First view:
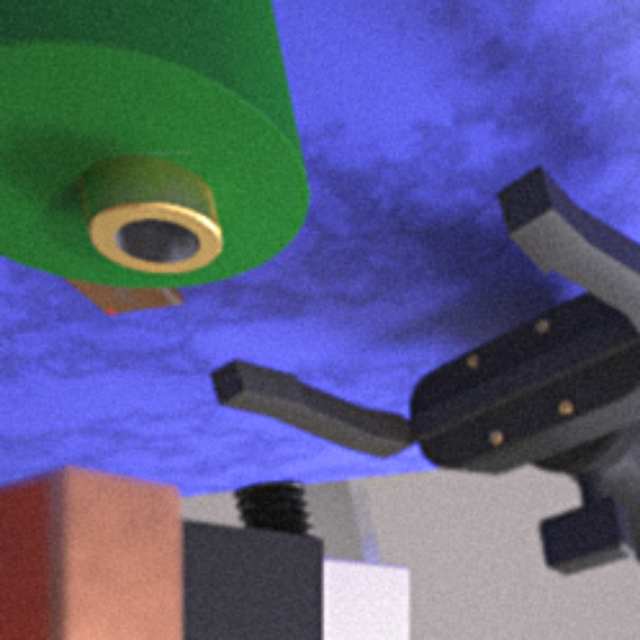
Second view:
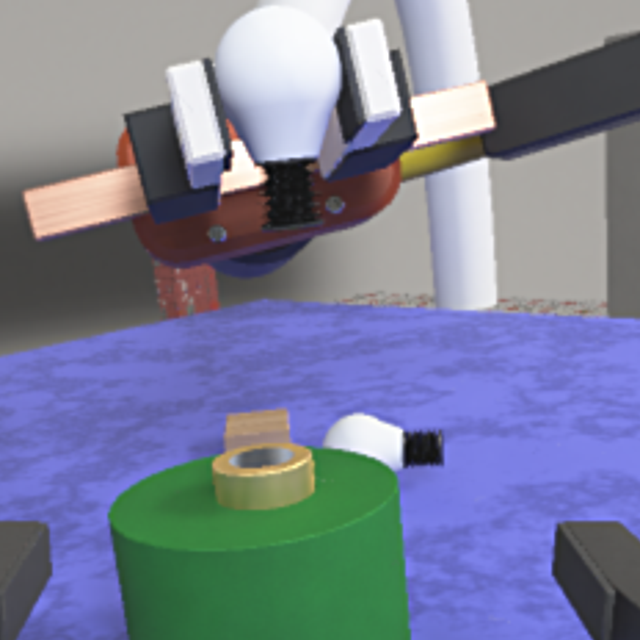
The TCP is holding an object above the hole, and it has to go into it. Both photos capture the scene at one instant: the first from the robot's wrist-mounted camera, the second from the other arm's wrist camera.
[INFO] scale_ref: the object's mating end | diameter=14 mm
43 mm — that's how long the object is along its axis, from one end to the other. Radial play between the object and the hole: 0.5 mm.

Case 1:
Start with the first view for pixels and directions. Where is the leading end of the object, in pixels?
(269, 487)

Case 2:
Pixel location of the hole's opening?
(158, 242)

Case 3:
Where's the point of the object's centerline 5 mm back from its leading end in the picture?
(274, 513)

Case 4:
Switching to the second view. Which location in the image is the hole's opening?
(261, 457)

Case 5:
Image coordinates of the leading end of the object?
(292, 227)

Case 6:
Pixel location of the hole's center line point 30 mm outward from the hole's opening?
(246, 328)

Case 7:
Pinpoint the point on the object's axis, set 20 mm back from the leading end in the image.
(282, 129)

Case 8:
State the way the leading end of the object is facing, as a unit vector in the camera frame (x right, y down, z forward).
[0.11, 0.96, 0.27]

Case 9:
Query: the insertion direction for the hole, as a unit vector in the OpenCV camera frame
[0.11, 0.96, 0.27]

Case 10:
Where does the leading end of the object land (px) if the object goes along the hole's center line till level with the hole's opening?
(315, 454)

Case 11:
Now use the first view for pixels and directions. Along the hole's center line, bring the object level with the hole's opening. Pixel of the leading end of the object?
(212, 219)

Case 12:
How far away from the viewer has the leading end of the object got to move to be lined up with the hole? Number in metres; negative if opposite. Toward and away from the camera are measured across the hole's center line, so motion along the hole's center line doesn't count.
0.0074

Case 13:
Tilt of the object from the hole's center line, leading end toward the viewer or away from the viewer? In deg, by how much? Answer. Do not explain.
0.0°

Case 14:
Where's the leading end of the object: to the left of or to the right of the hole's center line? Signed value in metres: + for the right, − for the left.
0.0103

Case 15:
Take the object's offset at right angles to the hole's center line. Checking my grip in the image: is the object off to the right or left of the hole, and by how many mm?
Right, 10.3 mm

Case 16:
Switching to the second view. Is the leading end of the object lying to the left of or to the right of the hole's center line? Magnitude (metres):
0.0124 m right

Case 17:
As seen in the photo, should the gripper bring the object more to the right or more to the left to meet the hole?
It should bring it more to the left.
